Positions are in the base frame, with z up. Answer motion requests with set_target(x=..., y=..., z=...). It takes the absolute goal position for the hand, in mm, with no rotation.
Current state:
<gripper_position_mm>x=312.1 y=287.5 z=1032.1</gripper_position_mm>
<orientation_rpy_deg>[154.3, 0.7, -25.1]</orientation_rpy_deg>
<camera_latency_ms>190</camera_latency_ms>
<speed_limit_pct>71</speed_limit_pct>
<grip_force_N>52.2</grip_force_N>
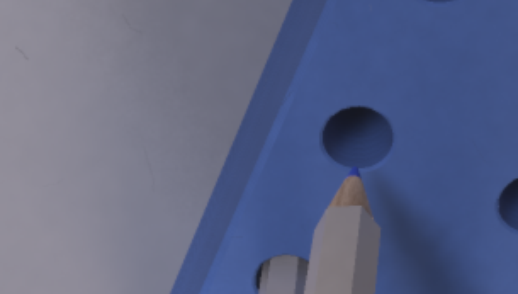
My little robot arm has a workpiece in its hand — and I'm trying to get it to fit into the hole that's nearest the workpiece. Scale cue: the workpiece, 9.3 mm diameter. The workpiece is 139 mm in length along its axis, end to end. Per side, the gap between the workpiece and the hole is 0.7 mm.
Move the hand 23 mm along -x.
set_target(x=289.1, y=287.5, z=1032.1)
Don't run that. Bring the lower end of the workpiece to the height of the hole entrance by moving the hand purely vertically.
set_target(x=312.1, y=287.5, z=1026.0)
